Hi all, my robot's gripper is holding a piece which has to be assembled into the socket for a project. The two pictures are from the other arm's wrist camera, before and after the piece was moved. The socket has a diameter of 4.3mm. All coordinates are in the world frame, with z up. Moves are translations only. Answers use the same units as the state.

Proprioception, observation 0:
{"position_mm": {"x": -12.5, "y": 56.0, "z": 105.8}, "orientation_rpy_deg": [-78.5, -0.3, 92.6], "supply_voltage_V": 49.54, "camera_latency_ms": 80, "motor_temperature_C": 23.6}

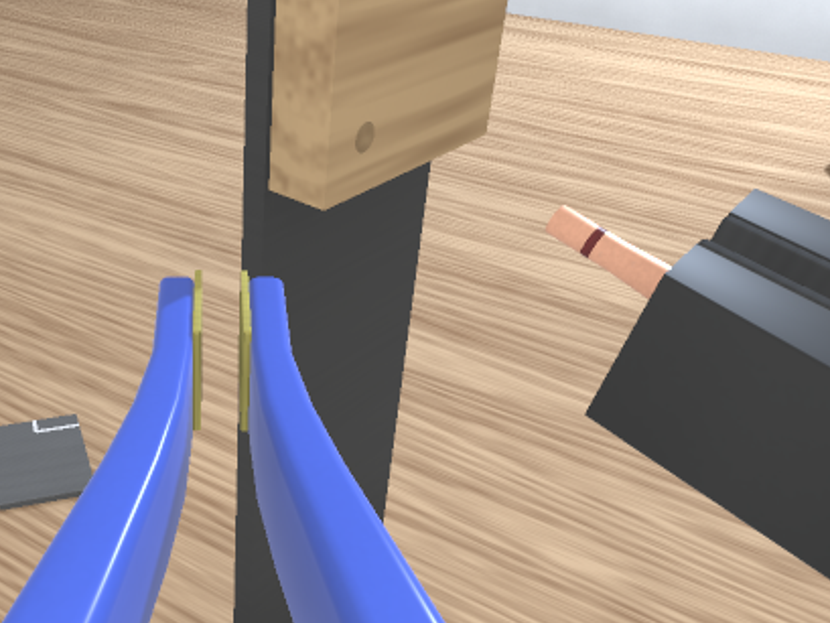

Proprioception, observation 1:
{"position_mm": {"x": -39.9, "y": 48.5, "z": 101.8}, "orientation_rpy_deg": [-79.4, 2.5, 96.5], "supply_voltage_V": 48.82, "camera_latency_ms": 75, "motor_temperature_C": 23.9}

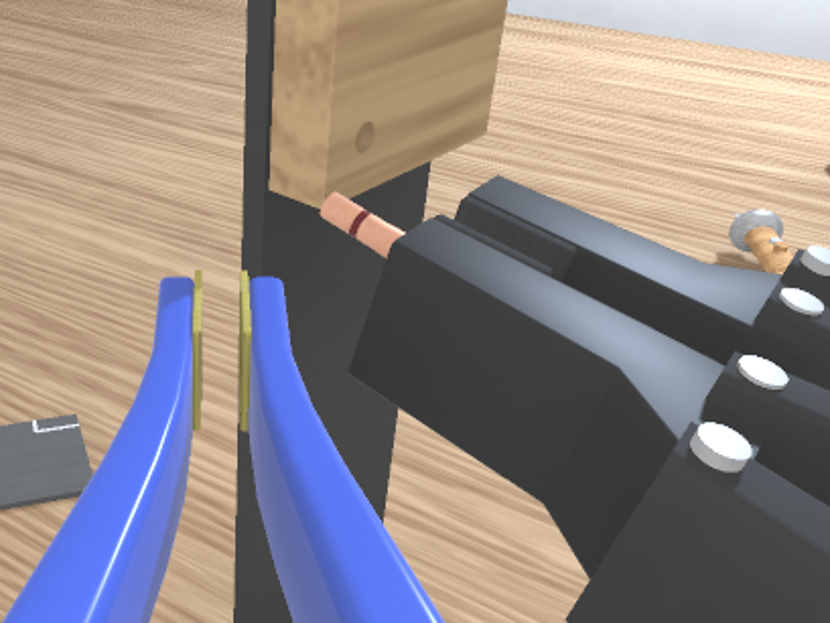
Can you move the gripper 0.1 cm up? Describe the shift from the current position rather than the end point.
{"x": 0.0, "y": 0.0, "z": 1.0}
